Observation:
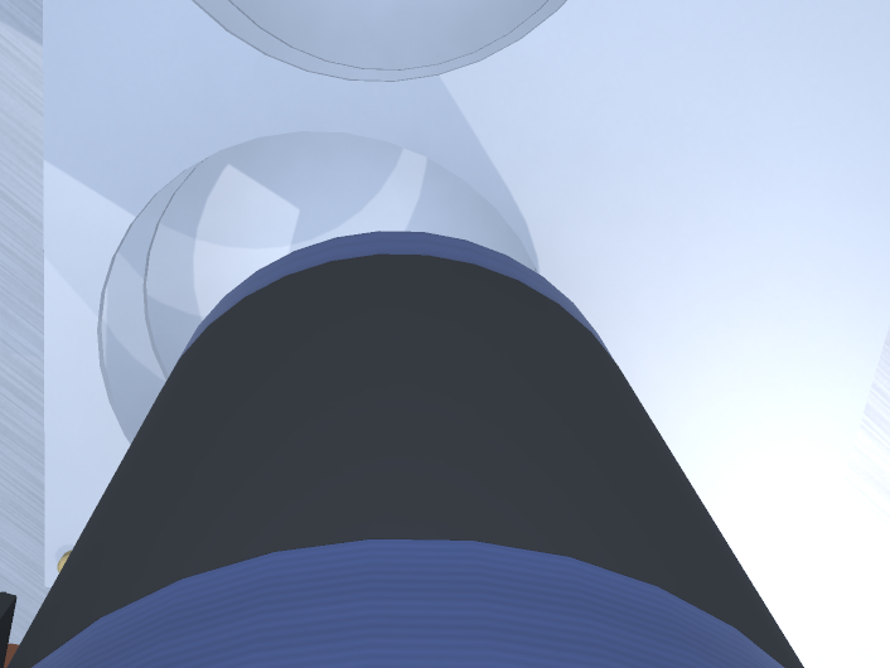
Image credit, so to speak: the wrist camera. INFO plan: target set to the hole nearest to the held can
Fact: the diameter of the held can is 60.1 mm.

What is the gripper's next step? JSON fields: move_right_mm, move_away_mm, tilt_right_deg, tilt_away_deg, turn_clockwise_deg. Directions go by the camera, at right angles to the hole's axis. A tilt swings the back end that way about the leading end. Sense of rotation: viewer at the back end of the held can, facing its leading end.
{"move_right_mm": -12.4, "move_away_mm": -1.4, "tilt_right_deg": -4, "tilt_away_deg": 0, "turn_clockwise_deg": 0}
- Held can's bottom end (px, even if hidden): (394, 444)
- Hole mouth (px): (322, 359)
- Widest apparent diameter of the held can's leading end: 426 px
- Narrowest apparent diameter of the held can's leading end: 375 px
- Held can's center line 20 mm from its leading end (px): (397, 547)
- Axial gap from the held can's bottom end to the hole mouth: 17.0 mm
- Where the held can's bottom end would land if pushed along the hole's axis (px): (401, 384)
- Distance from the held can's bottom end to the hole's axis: 12.5 mm
